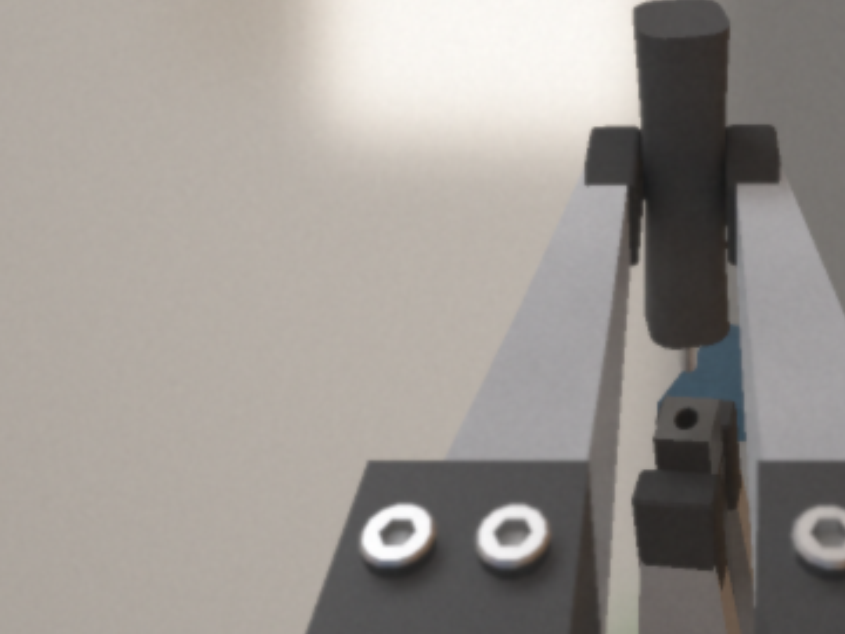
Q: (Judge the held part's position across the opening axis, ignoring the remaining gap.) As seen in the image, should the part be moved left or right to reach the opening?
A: Left
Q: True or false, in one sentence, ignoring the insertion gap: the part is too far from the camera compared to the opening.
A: True, it is too far from the camera.
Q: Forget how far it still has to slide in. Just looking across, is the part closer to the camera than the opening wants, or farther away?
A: farther away
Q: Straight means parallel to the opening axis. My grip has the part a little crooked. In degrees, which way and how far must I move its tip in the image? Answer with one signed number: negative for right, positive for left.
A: -3°
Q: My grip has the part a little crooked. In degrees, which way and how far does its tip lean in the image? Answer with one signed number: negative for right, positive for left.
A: 3°
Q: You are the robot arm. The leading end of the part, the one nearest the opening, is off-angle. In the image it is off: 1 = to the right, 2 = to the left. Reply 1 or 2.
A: 2
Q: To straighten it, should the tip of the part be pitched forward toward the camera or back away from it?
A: The tip should be pitched forward toward the camera.
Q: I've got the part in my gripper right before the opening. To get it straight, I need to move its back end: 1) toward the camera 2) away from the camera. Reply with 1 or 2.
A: 2
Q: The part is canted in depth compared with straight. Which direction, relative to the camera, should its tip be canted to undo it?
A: Toward the camera
